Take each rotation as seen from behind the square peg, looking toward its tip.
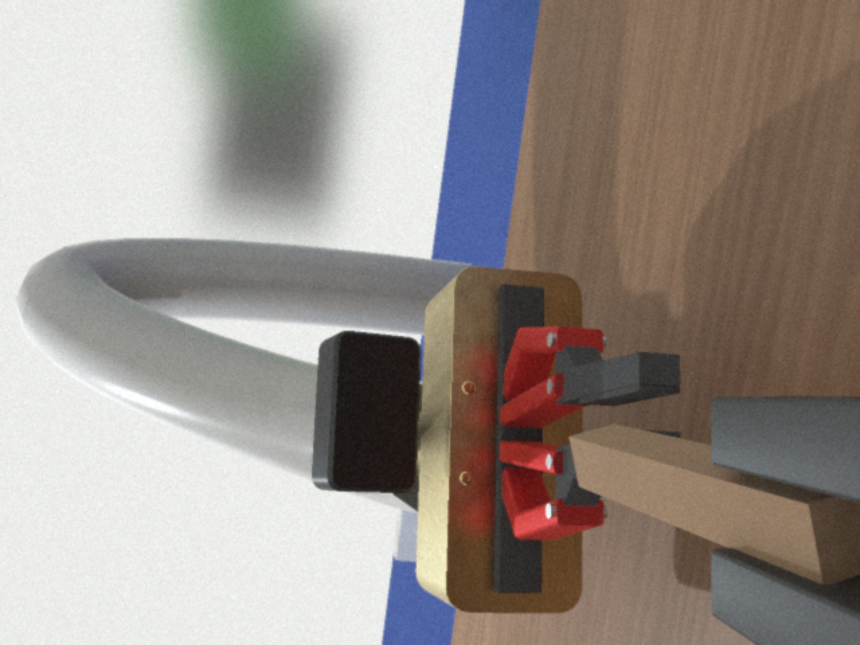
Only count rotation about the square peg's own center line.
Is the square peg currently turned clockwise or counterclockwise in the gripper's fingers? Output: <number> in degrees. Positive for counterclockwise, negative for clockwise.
12
